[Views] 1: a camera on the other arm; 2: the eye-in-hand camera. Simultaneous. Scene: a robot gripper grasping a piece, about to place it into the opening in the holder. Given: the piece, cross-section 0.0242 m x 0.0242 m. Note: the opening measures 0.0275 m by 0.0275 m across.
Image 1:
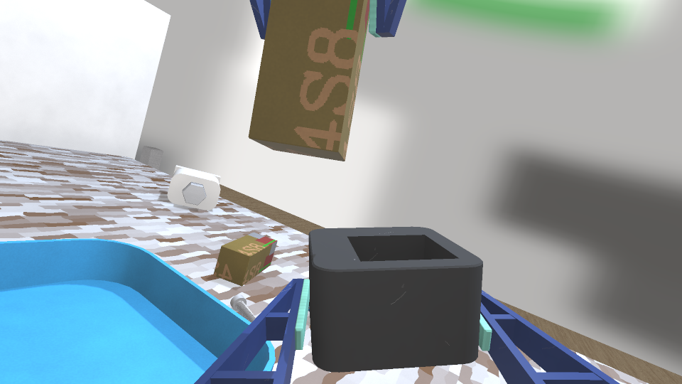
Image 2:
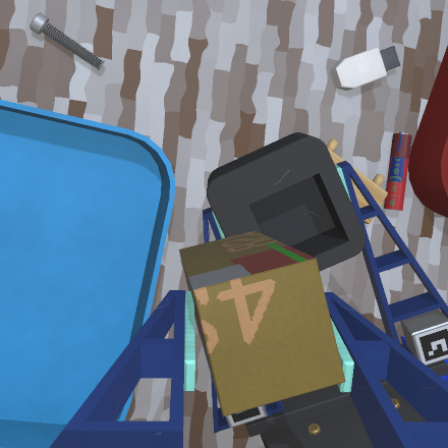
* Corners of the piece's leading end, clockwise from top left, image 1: (248, 138), (338, 152), (344, 161), (273, 150)
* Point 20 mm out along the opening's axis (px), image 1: (398, 181)

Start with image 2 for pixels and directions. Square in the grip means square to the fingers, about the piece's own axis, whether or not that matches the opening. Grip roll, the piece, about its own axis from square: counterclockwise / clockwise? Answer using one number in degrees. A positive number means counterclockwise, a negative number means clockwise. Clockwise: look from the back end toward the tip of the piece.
15
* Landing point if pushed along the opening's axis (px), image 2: (224, 251)
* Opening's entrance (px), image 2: (299, 222)
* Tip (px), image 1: (301, 151)
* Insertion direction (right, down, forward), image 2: [0.02, -0.13, 0.99]
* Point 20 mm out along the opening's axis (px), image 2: (309, 237)
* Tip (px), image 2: (225, 277)
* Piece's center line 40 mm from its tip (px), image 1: (324, 17)

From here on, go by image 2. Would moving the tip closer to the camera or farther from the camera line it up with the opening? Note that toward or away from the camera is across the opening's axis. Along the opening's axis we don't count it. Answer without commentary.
Closer
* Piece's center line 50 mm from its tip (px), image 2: (257, 319)
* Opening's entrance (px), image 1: (397, 246)
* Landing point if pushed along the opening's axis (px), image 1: (302, 247)

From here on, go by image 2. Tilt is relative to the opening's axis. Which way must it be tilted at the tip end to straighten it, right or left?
right

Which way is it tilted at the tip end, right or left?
left

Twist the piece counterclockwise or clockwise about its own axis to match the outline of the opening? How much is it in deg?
Counterclockwise, 12°

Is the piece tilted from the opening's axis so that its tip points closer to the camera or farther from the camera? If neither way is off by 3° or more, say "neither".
Farther
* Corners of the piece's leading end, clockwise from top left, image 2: (178, 249), (254, 230), (272, 306), (197, 326)

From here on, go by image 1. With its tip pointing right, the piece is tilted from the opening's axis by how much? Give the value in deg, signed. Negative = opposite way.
-9
